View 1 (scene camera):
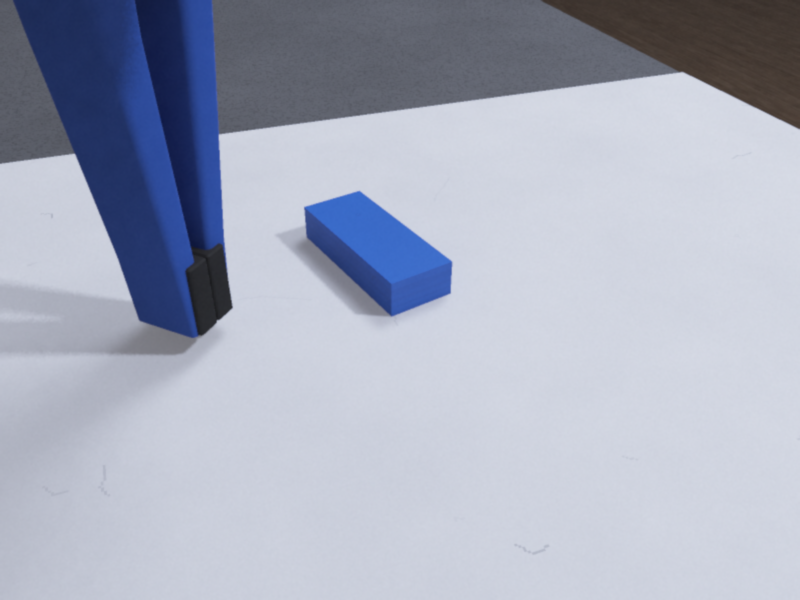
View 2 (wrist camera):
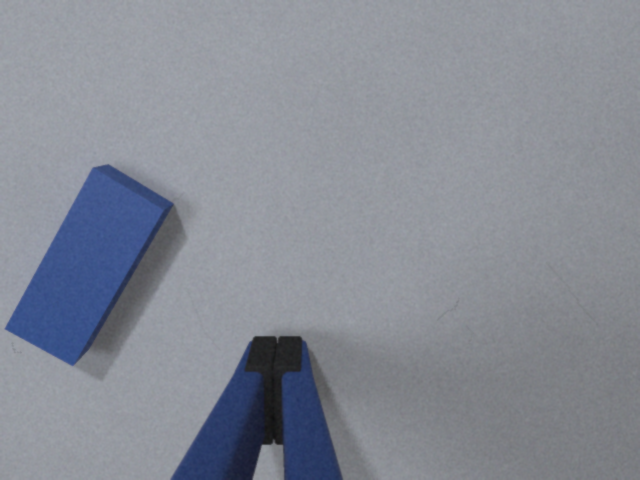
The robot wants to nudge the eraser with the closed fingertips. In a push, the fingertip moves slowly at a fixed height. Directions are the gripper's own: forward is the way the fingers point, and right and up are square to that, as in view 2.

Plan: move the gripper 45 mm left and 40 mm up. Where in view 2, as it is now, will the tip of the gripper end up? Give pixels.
(119, 241)

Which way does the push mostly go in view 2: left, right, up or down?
left

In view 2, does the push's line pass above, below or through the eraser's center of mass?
Above it

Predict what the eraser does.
It slides, and turns counterclockwise by about 30° (seen from above).
